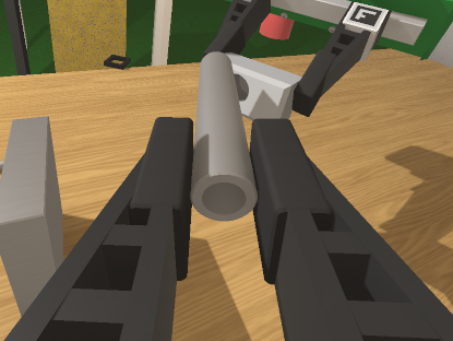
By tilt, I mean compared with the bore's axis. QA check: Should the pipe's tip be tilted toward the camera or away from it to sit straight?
The tip should be tilted 24° toward the camera.
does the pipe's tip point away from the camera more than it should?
yes
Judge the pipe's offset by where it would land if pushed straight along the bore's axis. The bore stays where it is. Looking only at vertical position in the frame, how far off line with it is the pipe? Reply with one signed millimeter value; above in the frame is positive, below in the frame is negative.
+13.0 mm
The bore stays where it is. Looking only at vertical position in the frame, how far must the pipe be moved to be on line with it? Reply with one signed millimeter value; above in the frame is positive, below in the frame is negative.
-13.0 mm
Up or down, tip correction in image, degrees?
Down 23°
